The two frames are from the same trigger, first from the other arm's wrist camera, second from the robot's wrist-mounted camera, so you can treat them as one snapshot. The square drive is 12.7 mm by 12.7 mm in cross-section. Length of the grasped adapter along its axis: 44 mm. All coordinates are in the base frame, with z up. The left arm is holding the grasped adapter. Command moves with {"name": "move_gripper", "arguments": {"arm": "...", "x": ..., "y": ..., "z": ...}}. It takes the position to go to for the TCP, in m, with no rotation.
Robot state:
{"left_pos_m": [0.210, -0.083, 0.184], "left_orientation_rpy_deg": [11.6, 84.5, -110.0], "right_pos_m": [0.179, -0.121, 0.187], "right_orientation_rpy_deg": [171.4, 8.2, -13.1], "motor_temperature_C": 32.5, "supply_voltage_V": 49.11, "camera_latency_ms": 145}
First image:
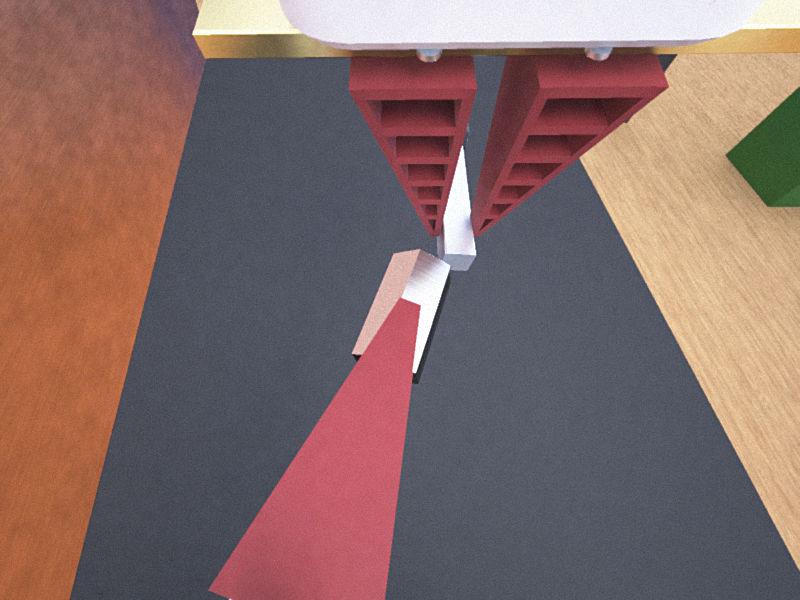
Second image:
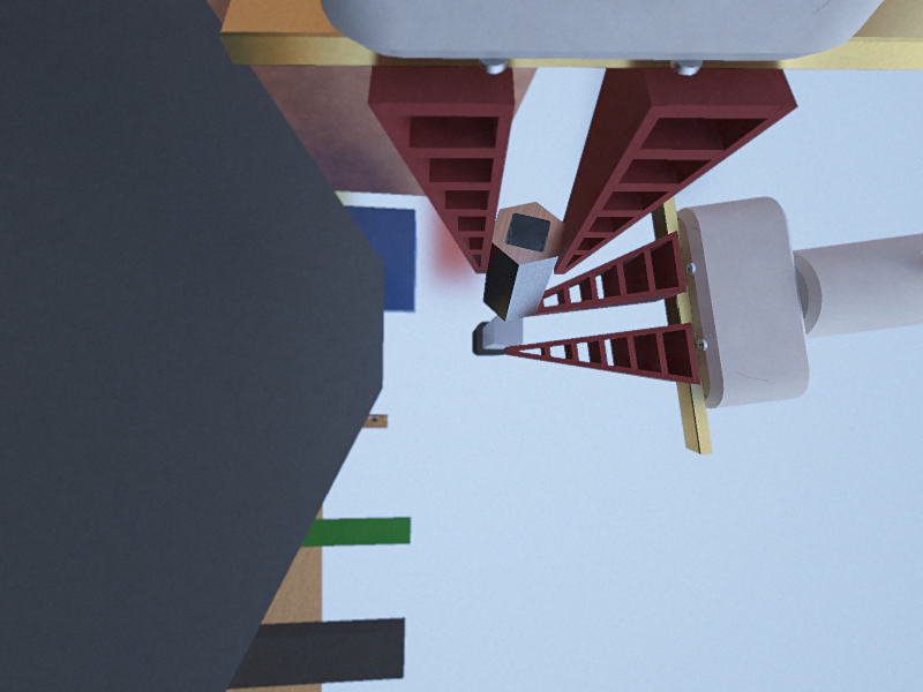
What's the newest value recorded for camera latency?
145 ms
